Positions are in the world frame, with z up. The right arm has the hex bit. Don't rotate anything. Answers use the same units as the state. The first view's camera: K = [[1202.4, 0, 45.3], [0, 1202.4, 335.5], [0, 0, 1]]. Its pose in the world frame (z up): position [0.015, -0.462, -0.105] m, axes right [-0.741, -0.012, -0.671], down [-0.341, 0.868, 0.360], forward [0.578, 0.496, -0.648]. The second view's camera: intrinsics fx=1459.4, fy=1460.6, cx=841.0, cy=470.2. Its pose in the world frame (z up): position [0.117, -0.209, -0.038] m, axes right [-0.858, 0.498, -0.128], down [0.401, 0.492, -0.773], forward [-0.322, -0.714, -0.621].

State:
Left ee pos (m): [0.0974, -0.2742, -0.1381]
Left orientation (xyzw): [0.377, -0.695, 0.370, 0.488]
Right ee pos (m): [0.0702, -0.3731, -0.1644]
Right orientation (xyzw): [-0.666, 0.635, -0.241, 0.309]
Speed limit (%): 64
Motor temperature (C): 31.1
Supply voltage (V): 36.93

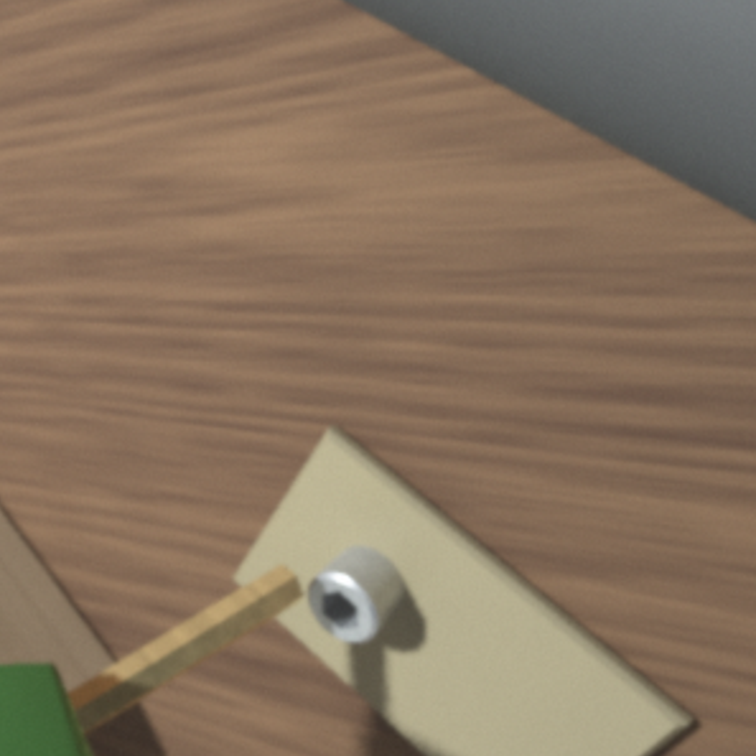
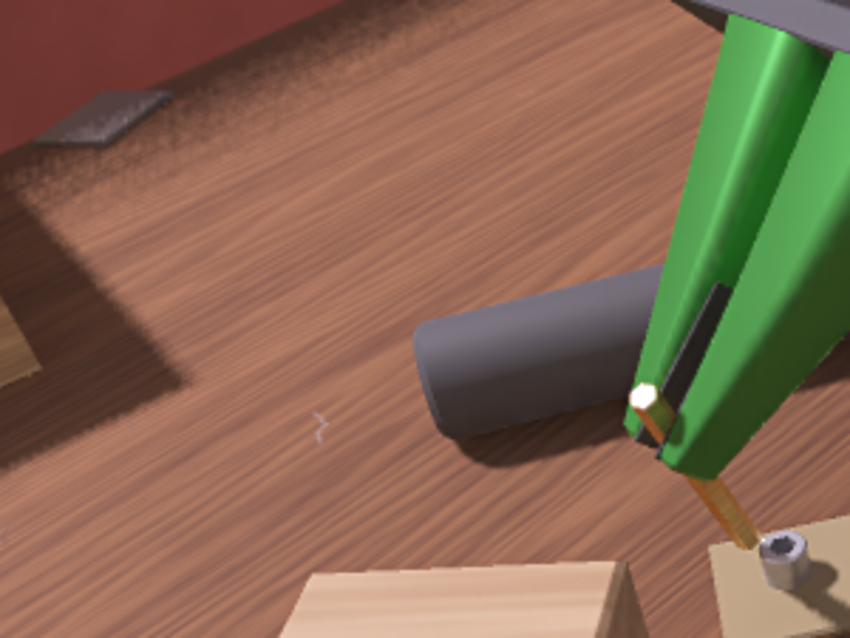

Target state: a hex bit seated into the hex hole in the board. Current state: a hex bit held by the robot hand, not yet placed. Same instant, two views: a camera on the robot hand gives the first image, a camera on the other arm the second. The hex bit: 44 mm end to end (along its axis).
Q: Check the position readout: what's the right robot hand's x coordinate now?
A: 0.0702 m
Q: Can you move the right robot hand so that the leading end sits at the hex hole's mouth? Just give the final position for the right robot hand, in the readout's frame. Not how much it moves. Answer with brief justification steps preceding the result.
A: Now at [0.0702, -0.3731, -0.1644]
Move by [-0.0046, 0.0024, -0.0021]
x: 0.0702 - 0.0046 = 0.0656
y: -0.3731 + 0.0024 = -0.3707
z: -0.1644 - 0.0021 = -0.1665
=> [0.0656, -0.3707, -0.1665]
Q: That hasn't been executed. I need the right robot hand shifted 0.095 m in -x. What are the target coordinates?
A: [-0.0248, -0.3731, -0.1644]
